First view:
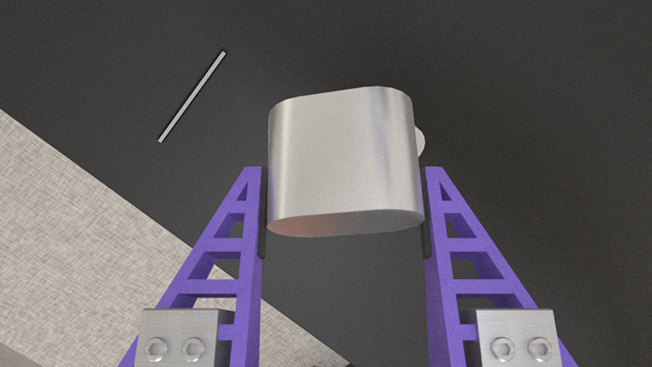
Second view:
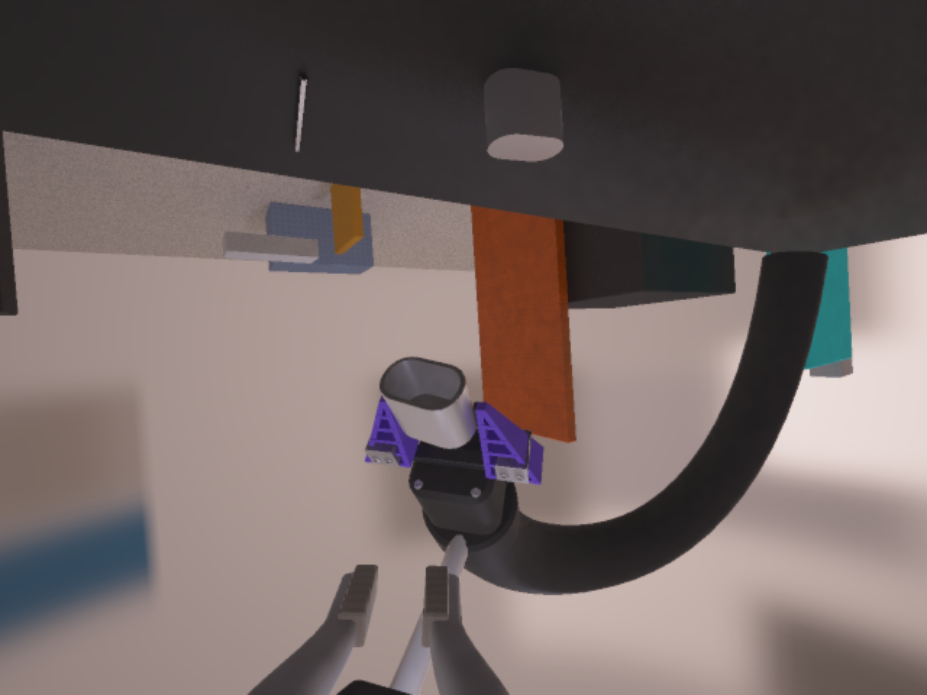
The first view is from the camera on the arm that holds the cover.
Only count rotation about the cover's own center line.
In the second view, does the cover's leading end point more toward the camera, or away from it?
Toward

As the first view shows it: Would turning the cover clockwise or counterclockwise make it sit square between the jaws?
Clockwise
